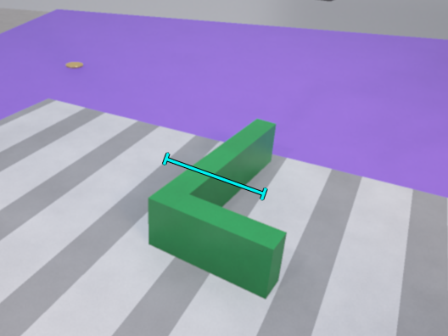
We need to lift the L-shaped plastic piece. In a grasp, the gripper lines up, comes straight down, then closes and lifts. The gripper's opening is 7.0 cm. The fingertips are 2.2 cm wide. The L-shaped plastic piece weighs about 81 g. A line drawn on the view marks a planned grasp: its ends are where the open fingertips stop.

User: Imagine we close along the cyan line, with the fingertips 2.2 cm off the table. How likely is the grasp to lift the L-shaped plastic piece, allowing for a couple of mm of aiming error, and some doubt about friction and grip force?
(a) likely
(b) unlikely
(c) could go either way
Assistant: a
